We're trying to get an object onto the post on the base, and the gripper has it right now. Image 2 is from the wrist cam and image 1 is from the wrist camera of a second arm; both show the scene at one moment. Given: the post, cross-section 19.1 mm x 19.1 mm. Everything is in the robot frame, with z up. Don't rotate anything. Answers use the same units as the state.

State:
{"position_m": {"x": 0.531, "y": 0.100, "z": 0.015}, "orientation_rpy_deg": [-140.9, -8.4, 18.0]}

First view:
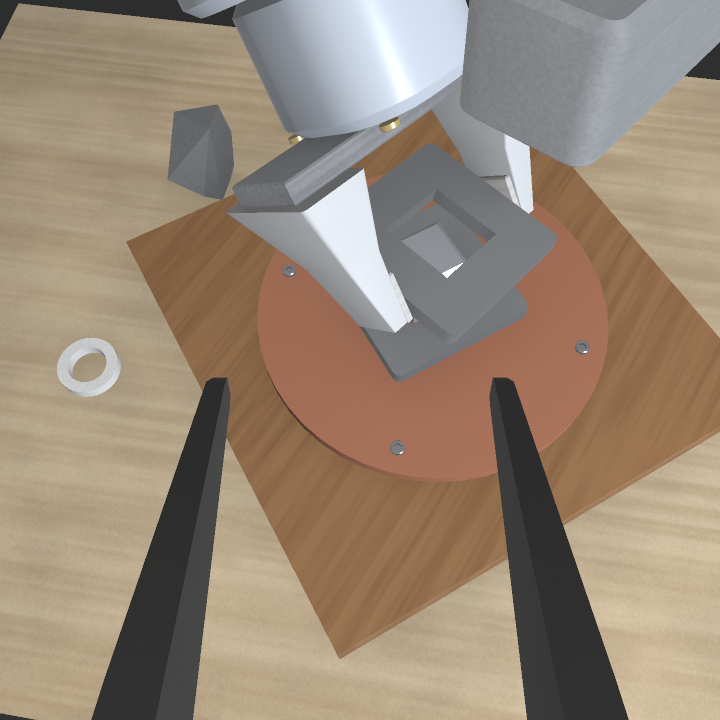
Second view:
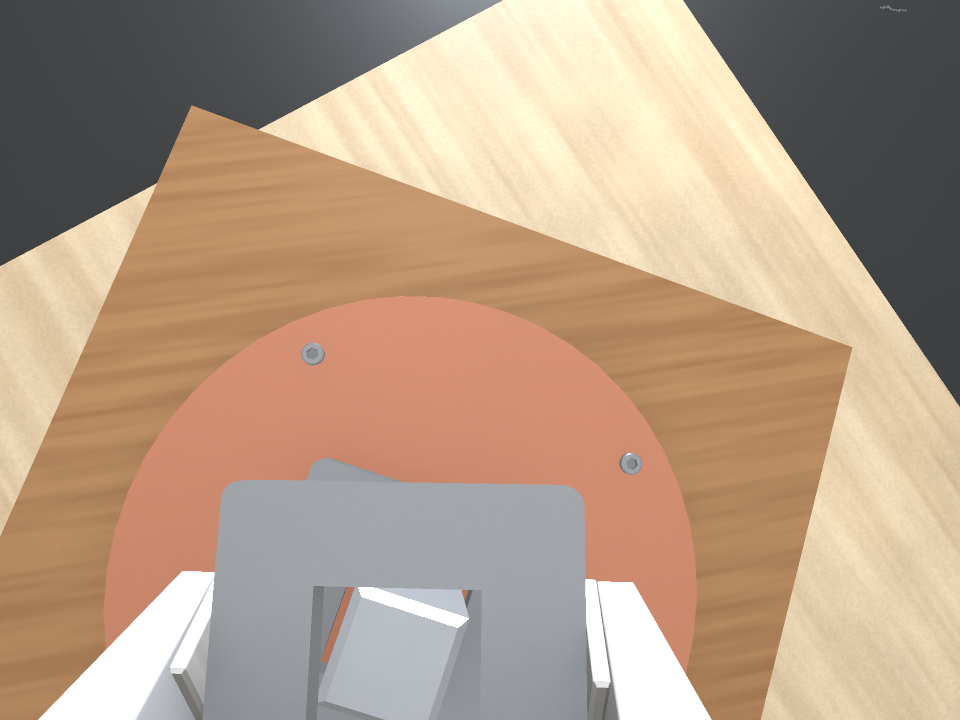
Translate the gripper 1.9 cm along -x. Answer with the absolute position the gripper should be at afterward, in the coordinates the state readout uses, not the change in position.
{"x": 0.512, "y": 0.100, "z": 0.015}
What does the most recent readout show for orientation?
[-140.9, -8.4, 18.0]
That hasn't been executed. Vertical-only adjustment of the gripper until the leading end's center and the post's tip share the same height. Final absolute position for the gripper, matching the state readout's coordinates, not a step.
{"x": 0.531, "y": 0.100, "z": 0.004}
